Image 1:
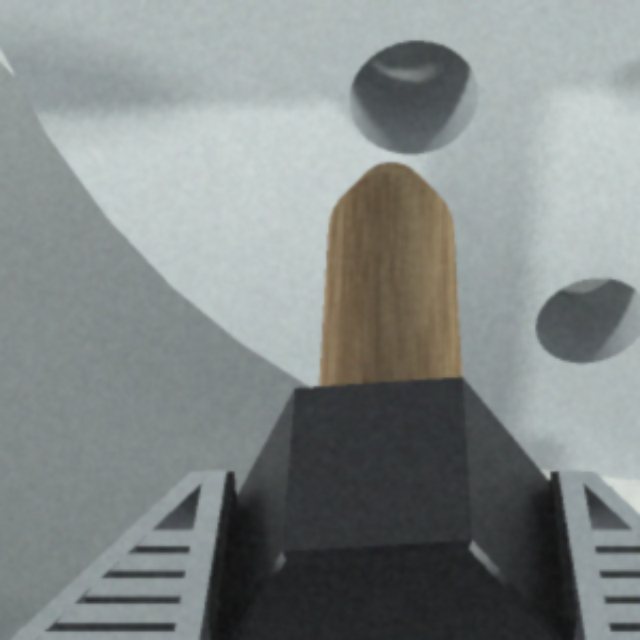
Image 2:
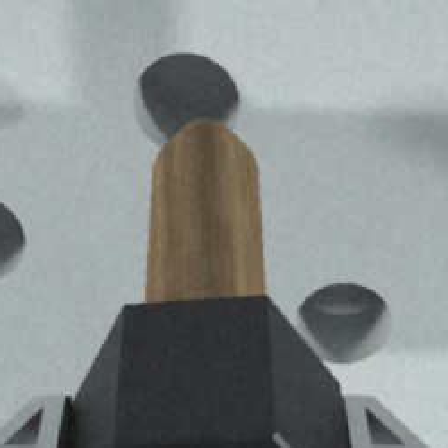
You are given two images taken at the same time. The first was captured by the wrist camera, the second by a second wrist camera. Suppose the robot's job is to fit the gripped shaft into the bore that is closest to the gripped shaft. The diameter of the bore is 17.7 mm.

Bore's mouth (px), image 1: (414, 99)
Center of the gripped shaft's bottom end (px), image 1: (391, 191)
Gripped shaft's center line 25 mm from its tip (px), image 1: (391, 303)
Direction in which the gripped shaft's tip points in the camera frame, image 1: [0.00, -0.68, 0.73]
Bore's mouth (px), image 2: (186, 105)
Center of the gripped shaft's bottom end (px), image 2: (205, 143)
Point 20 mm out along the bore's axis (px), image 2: (175, 158)
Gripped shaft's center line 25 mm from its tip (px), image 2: (205, 236)
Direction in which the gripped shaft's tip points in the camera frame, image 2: [0.00, -0.68, 0.73]
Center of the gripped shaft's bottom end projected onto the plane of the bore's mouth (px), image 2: (213, 95)
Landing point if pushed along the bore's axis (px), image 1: (381, 112)
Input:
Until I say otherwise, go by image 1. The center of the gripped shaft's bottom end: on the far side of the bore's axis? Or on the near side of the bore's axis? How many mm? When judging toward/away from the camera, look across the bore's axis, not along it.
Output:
1.3 mm to the far side
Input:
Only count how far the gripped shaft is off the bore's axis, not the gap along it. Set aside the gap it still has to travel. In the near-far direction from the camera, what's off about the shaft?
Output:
It's too far from the camera.
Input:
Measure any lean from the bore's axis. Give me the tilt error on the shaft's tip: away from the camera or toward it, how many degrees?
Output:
Away from the camera, 5.6°
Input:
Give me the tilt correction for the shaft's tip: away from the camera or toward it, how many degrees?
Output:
Toward the camera, 5.6°
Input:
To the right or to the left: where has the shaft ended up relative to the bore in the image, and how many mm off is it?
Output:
To the left, 4.6 mm
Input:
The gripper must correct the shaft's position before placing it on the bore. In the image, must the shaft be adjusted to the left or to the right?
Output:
To the right
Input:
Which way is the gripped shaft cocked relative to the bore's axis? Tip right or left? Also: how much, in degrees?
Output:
3.5 degrees right
